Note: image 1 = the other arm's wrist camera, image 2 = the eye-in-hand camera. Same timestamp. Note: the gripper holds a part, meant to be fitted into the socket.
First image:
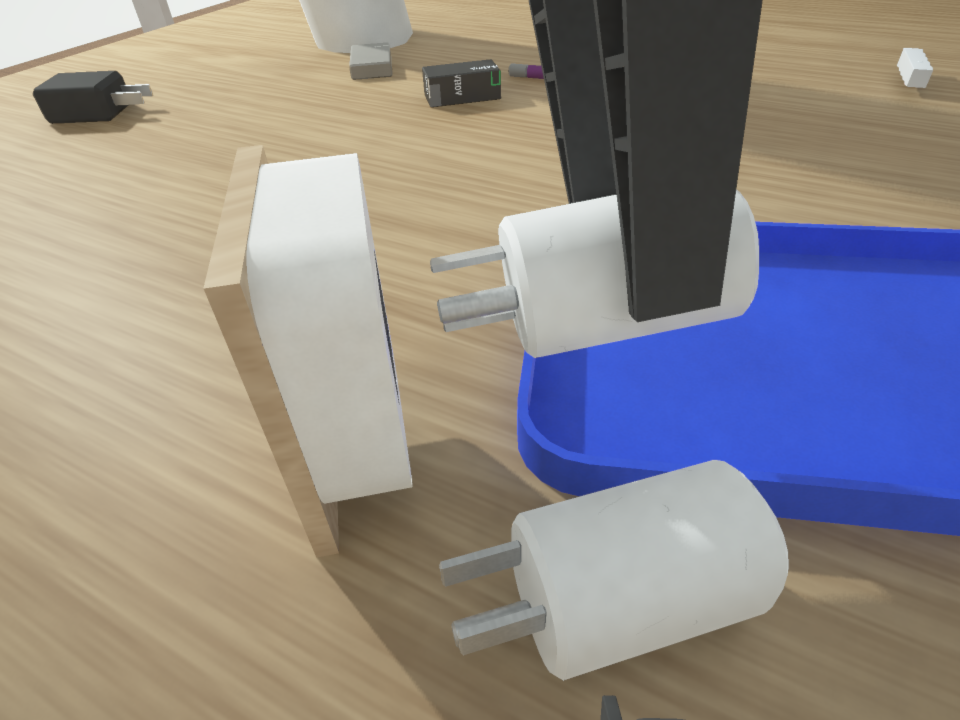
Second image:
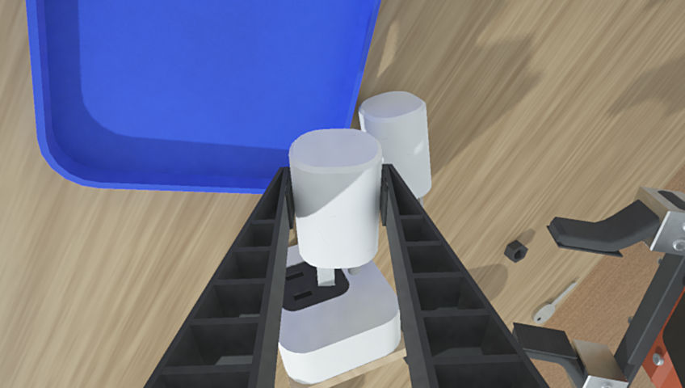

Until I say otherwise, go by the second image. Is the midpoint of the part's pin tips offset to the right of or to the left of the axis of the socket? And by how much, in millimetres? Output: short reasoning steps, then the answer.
Tip at [339, 272], socket at [310, 281]
Gap along the axis ≈ 11.0 mm
Pushed straight in, it lands at [341, 291]
Its miss has a component of 29.8 px to the right
Scale that way ≈ 2.35 px/mm
Offset = 29.8 / 2.35 = 12.7 mm
So: Right, 12.7 mm

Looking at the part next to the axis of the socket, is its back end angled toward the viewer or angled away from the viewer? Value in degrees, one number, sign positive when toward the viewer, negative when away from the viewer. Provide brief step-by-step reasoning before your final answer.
If it were straight, the part would be seen about 47° from end-on
It's seen about 43° from end-on
Its back end leans 47 - 43 = 4° toward the viewer, so its tip points away from the viewer
So: 4

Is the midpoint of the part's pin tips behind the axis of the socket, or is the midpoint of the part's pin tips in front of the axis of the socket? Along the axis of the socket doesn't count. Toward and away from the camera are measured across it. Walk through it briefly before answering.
The second image: tip at [339, 272], socket at [310, 281]
The first image: tip at [437, 303], socket at [386, 326]
Let g be the gap along the axis, d the offset away from the second image's camera, and s the offset to the right in the second image
s ≈ 12.6 mm
In the second image it looks 1.0 mm out along the axis: 0.73 g + 0.69 d - 0.03 s = 1.0
In the first image it looks 10.6 mm out along the axis: 1.0 g + 0.01 d - 0.02 s = 10.6
Solving: g = 10.9 mm, d = -9.6 mm
So: In front

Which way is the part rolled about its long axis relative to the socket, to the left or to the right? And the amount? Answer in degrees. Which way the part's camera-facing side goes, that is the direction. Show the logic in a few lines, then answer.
Across its tip, its midline runs from [319, 272] to [359, 271]
Matched to the socket, that would run from [320, 278] to [358, 266]
So it's rolled about 19° to the left
So: Left, 19°

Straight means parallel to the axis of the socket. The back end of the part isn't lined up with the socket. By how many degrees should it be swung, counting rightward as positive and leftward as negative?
-4°

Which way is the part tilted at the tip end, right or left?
Left

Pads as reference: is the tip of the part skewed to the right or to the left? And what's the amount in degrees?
0°
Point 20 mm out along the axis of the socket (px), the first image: [475, 312]
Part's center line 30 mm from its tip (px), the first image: [585, 273]
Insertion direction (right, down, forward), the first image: [-0.98, 0.16, -0.12]
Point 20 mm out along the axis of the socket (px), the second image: [303, 245]
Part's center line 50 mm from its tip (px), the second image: [336, 168]
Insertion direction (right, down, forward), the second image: [0.10, 0.84, 0.54]
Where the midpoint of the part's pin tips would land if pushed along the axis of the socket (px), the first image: [382, 311]
